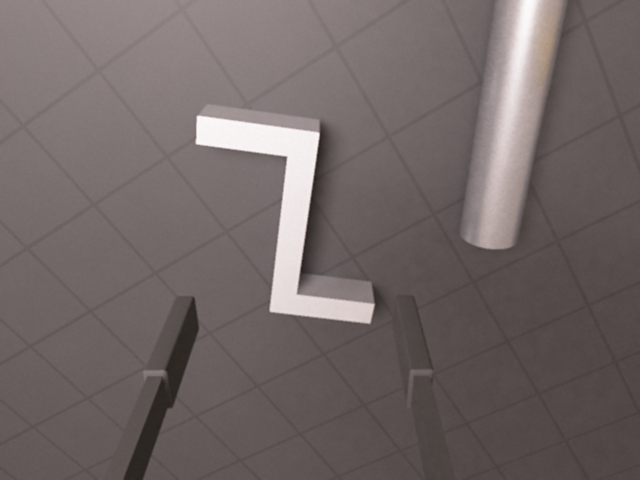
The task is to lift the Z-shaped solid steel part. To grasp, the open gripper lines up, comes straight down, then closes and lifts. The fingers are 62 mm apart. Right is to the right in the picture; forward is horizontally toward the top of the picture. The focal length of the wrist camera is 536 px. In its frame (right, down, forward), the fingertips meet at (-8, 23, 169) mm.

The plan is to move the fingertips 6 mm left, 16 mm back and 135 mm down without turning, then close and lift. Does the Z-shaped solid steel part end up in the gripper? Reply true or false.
true

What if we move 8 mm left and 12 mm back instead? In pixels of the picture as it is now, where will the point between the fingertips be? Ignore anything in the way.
(270, 342)

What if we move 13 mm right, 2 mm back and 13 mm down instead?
(336, 295)

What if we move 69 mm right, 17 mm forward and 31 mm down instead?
(494, 220)

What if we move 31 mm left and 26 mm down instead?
(212, 269)

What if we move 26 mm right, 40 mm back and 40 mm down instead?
(363, 334)

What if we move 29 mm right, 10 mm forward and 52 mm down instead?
(373, 213)

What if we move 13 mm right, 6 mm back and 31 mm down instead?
(334, 276)

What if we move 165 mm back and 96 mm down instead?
(308, 439)
